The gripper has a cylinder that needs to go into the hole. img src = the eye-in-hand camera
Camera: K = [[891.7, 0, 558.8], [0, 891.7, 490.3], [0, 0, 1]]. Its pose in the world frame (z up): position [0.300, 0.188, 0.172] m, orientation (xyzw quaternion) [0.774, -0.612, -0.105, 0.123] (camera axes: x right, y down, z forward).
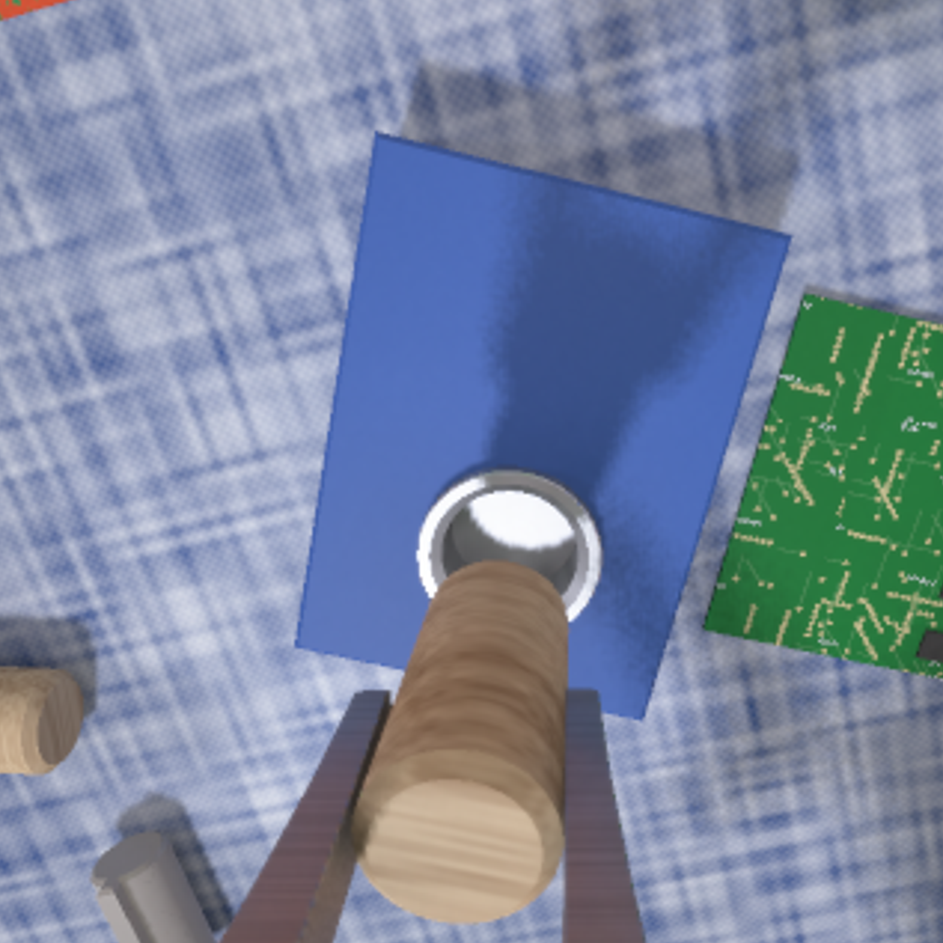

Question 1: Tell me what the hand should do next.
It's lined up and straight, so push it straight in.
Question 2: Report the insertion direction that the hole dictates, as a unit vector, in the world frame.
[0.00, 0.00, -1.00]
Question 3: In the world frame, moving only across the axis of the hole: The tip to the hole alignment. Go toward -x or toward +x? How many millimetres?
0.2 mm -x
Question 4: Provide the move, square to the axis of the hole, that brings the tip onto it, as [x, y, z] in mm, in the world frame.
[-0.2, 0.0, 0.0]
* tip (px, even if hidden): [498, 619]
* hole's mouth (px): [509, 560]
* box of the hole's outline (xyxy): [440, 495, 577, 622]
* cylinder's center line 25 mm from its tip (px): [481, 709]
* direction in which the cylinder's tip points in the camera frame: [0.02, -0.32, 0.95]
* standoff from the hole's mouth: 23.8 mm
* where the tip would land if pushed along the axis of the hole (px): [509, 559]
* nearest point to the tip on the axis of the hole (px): [498, 621]
